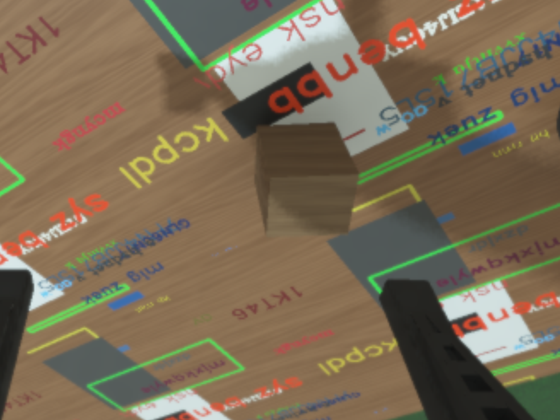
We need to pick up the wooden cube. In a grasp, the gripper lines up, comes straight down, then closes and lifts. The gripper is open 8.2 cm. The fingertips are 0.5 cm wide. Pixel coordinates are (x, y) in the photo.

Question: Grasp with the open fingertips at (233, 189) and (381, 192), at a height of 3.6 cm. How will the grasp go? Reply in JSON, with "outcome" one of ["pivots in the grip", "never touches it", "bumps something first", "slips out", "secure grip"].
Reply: {"outcome": "secure grip"}
